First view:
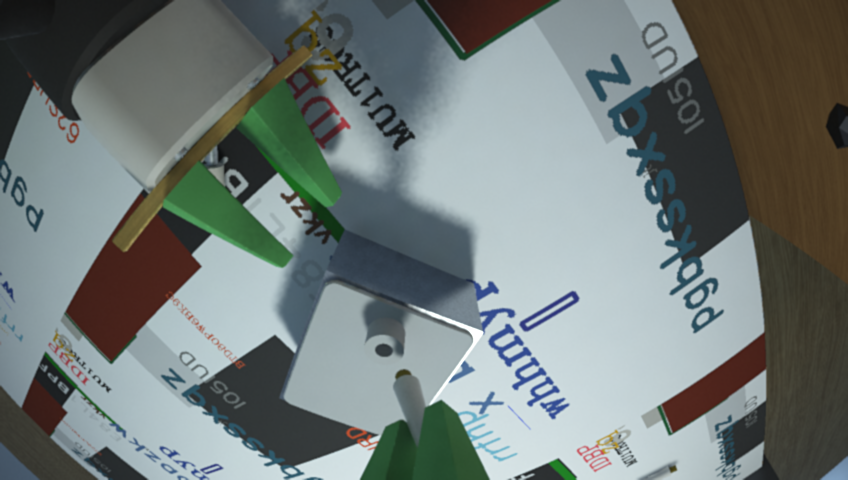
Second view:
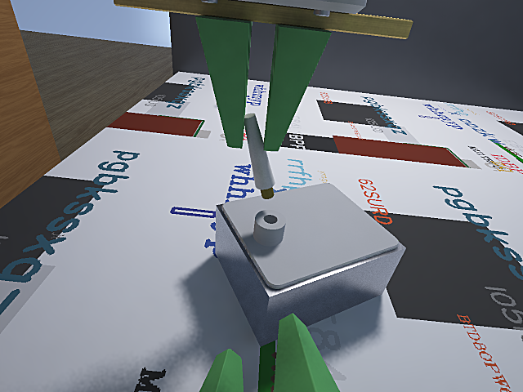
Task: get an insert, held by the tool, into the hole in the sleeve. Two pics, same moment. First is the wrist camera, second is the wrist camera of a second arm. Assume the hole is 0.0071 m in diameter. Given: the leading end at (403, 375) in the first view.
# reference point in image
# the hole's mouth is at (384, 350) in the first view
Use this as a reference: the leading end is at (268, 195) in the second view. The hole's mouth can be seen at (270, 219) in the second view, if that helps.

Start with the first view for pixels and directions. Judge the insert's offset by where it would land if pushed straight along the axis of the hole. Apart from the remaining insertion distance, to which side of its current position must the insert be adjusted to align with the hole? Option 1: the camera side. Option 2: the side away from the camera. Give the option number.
1
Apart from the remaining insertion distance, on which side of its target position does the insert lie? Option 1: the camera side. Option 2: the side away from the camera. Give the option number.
2
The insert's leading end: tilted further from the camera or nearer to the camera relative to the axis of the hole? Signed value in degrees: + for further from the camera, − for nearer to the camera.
13
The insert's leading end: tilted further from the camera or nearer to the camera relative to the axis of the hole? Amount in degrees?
13° further
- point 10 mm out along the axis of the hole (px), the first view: (381, 367)
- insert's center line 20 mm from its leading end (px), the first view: (413, 406)
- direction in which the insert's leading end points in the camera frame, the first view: [-0.21, -0.22, 0.95]
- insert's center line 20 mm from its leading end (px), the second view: (260, 162)
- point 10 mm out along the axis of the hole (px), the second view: (273, 203)
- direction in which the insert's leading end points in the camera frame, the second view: [0.20, 0.80, 0.56]
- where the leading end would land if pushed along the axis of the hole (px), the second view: (266, 207)
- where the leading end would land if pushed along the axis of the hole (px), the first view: (404, 363)
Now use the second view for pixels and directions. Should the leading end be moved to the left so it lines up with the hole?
no
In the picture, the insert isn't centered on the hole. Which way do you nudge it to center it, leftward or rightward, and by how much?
Rightward, 3.0 mm
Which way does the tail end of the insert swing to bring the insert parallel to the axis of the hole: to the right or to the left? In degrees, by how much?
17° right
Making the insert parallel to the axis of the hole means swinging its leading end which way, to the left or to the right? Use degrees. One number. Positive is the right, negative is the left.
-17
